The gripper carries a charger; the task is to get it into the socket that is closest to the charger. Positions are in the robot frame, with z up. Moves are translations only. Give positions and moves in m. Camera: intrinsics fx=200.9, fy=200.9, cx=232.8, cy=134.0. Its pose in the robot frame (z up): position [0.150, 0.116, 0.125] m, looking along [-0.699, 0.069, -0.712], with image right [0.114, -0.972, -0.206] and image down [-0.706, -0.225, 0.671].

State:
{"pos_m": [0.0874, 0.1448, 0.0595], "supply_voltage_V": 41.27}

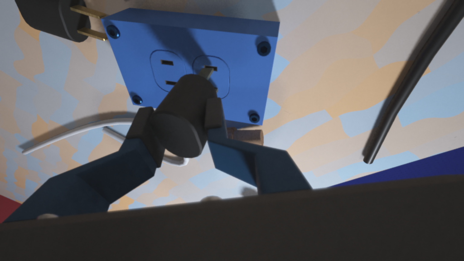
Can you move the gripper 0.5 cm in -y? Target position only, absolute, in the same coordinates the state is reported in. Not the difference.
[0.0874, 0.1398, 0.0595]

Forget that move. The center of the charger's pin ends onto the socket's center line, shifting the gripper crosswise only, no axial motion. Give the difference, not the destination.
[0.0000, 0.0000, 0.0000]
